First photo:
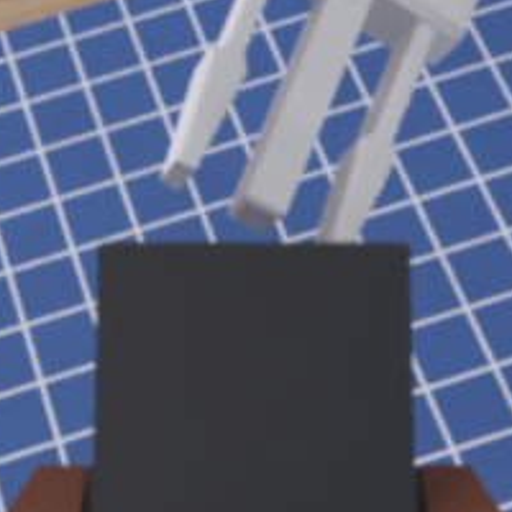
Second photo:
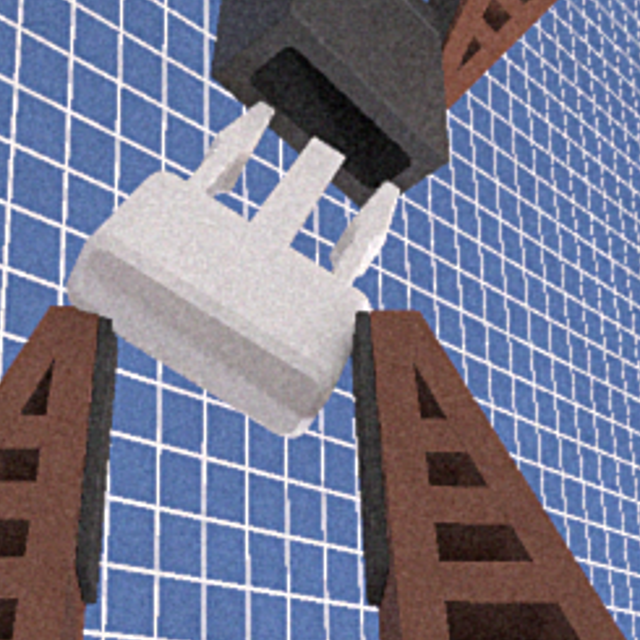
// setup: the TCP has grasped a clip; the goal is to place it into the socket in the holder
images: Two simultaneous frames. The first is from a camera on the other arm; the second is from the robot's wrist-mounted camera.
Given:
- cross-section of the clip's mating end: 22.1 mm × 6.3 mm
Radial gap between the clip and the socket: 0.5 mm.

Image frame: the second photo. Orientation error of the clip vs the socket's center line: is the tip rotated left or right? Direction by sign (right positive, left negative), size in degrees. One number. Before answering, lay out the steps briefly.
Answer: Tip at (318, 166)
30 mm back along its center line: (240, 277)
If it were straight, that would be at (311, 348)
The difference has a component of 71.0 px left
At about 9.77 px/mm, that's 71.0 / 9.77 = 7.3 mm
Its tail end leans asin(7.3 / 30) = 14° that way, so its tip points right
So: 14
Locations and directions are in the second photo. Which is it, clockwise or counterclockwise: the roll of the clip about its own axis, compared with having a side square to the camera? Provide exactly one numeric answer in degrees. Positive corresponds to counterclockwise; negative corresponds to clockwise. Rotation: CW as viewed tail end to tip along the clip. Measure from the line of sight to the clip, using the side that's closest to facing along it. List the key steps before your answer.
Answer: Across its tip, its midline runs from (247, 122) to (387, 210)
Square to the camera, that would run from (250, 117) to (384, 214)
So it's rolled about 4° counterclockwise
So: 4
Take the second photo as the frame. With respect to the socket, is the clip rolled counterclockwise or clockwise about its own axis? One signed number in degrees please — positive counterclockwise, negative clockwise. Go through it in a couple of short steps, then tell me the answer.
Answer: Across its tip, its midline runs from (247, 122) to (387, 210)
Matched to the socket, that would run from (265, 100) to (368, 230)
So it's rolled about 21° counterclockwise
So: 21
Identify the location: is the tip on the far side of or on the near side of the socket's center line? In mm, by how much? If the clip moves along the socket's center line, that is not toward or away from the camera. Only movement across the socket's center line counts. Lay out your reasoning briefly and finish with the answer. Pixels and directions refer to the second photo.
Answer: The second photo: tip at (318, 166), socket at (333, 121)
The first photo: tip at (254, 217), socket at (254, 270)
Let g be the gap along the axis, d the offset away from the second photo's camera, and s the offset to the right in the second photo
s ≈ -1.7 mm
In the second photo it looks 5.2 mm out along the axis: 0.59 g + 0.81 d + 0.01 s = 5.2
In the first photo it looks 5.2 mm out along the axis: 0.92 g - 0.28 d + 0.29 s = 5.2
Solving: g = 6.7 mm, d = 1.6 mm
So: Far side, 1.6 mm
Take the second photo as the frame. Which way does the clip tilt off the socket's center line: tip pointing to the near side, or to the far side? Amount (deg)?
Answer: Far side, 16°
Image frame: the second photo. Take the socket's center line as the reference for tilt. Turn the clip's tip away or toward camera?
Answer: toward
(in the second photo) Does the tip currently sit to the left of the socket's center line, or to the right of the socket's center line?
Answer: Left
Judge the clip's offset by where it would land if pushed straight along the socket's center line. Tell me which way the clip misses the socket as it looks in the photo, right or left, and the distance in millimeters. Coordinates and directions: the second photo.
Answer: Left, 1.7 millimeters
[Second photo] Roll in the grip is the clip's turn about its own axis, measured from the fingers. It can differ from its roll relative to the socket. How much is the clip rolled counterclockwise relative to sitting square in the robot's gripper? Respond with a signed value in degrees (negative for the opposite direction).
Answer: -26
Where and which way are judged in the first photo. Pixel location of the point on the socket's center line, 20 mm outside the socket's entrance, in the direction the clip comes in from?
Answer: (254, 85)
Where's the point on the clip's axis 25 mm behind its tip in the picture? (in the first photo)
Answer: (339, 9)
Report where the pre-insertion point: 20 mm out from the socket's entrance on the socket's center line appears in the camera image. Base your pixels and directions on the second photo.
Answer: (330, 230)
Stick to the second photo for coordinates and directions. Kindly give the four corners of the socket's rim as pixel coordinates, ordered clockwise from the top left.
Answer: (245, 79), (290, 42), (416, 162), (371, 193)
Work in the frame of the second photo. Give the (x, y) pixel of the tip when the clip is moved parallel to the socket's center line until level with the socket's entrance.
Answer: (319, 132)
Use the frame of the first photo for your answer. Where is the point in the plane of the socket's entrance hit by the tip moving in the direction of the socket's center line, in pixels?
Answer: (254, 279)
